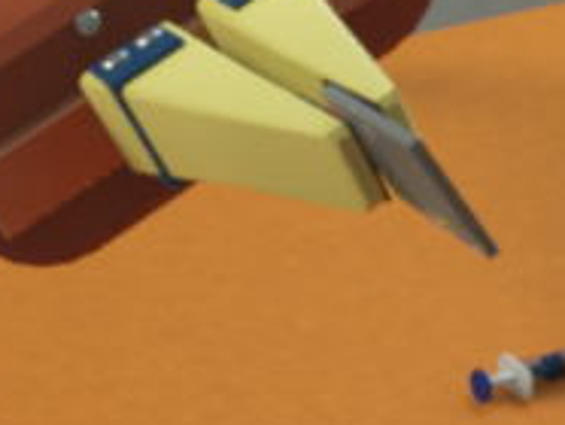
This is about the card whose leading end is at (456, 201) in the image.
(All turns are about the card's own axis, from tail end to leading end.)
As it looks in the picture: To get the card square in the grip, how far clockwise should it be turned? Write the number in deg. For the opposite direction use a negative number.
9
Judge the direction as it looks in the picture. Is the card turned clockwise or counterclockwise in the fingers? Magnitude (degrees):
counterclockwise, 9°
